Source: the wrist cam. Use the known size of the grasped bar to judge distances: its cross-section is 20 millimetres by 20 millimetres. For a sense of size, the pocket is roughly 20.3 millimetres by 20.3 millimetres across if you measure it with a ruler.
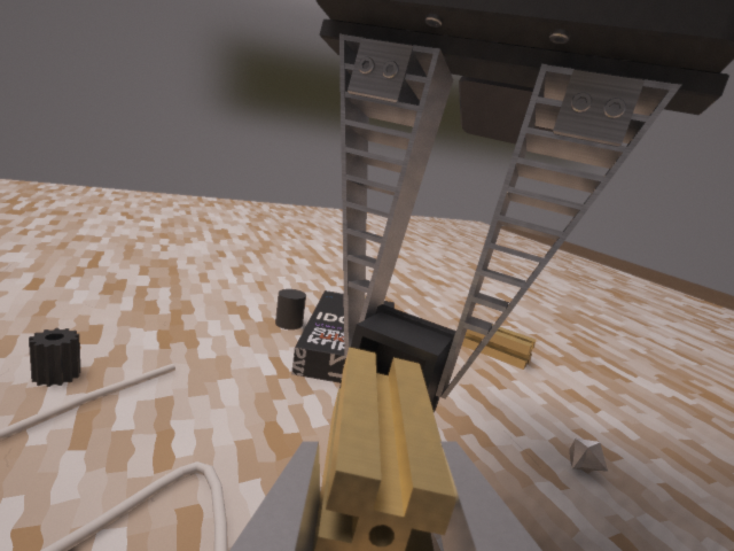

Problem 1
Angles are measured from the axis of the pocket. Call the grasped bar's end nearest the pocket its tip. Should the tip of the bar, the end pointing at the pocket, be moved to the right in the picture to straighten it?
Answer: Yes
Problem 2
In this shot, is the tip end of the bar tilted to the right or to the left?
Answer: It's tilted to the left.
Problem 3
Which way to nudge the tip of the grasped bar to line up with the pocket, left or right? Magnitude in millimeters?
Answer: 0 mm
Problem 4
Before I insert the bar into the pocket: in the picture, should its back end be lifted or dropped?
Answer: Lifted
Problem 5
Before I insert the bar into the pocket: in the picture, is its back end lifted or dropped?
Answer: Dropped
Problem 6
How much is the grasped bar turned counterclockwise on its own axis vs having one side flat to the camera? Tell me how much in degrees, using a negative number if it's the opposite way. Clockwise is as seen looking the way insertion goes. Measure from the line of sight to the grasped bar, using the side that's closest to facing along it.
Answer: -16
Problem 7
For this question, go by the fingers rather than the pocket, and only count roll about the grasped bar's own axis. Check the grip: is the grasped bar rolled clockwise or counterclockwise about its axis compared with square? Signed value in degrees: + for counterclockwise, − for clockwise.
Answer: -14
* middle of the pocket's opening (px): (384, 379)
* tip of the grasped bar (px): (375, 388)
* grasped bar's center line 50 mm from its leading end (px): (381, 524)
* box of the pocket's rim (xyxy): [345, 335, 426, 423]
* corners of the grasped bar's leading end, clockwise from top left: (349, 347), (419, 363), (400, 427), (332, 411)
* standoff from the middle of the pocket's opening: 8 mm
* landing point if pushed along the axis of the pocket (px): (384, 379)
